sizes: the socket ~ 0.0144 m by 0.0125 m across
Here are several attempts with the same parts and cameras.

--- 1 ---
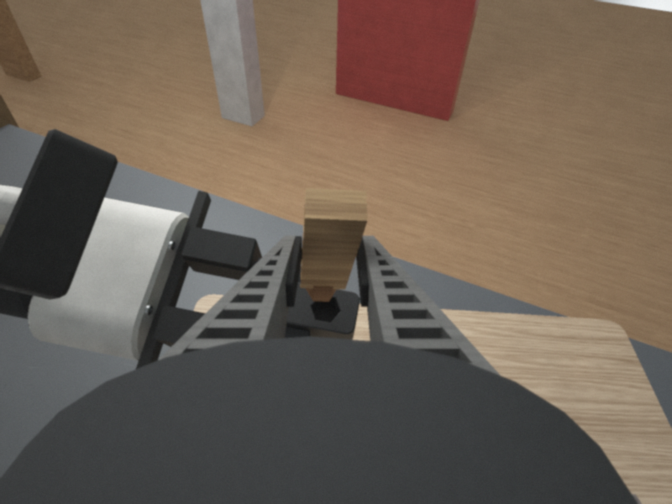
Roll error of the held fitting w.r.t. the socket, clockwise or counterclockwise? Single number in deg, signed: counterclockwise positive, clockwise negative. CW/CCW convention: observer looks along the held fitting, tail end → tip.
11

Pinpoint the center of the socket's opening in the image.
(325, 308)

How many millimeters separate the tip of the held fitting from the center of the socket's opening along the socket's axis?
Unclear when looking along the axis: probably 12 to 34 mm. A side view would help.

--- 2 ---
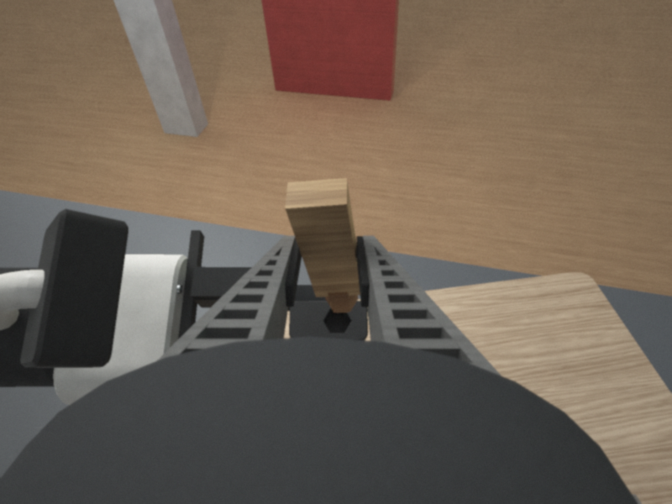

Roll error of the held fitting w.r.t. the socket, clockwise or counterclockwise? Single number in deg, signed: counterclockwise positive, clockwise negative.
0

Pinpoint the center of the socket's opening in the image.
(337, 320)

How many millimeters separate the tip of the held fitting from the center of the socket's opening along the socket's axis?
Unclear when looking along the axis: probably 30 to 53 mm. A side view would help.

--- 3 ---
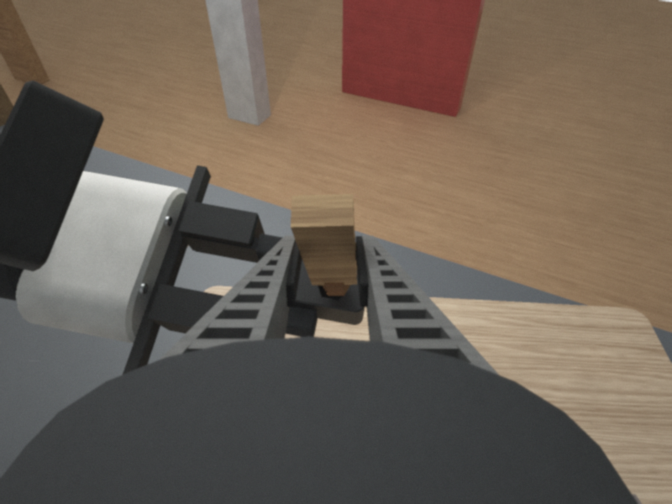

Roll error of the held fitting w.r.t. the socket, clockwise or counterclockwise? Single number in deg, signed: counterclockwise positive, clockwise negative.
11

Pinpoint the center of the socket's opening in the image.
(333, 285)

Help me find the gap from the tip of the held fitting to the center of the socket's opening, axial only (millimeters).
1.9

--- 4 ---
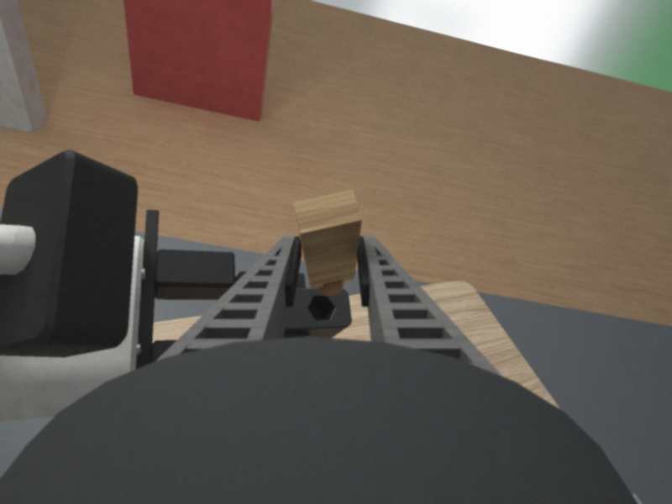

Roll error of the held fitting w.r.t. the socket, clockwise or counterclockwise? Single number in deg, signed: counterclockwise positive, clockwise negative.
7

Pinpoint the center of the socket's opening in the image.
(322, 307)

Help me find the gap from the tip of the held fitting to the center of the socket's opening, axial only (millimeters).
29.2

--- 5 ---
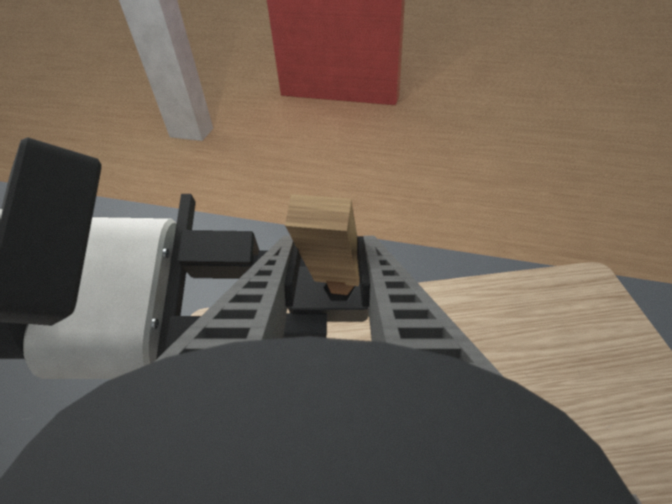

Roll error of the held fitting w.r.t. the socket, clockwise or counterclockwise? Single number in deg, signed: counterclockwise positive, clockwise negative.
-8

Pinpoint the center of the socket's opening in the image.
(339, 287)

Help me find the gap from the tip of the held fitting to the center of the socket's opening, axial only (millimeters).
10.8

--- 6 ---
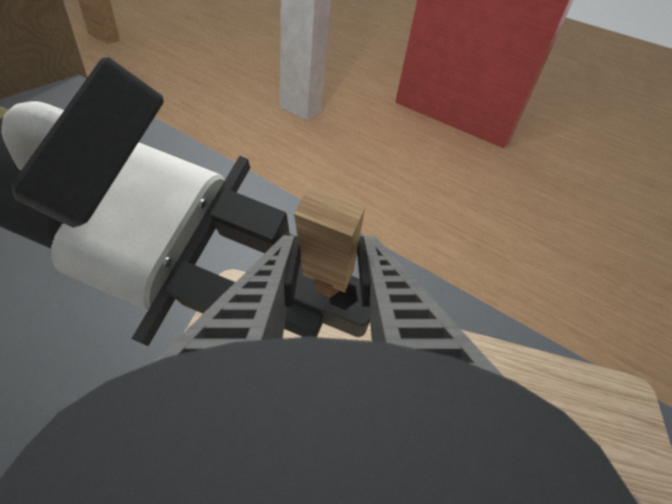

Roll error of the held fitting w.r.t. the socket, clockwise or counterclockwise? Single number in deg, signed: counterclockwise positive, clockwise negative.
0

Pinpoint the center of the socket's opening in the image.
(343, 295)

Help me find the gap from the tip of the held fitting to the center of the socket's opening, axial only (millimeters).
10.1

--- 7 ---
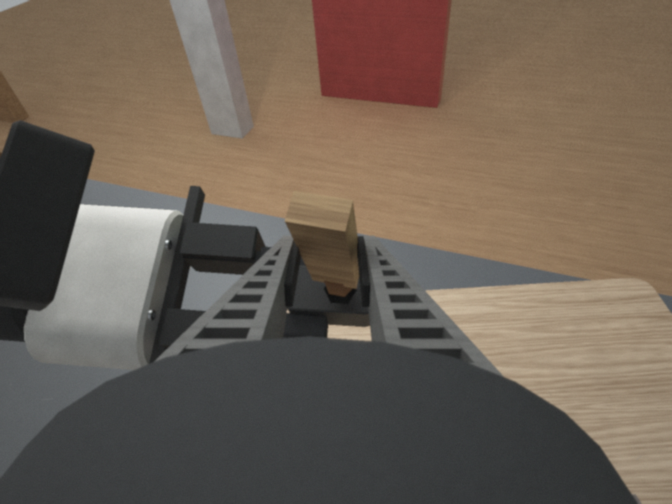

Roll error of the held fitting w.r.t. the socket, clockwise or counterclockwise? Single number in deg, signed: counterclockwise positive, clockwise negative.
-9

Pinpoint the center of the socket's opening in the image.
(340, 289)

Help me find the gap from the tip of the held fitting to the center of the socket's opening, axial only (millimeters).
2.2
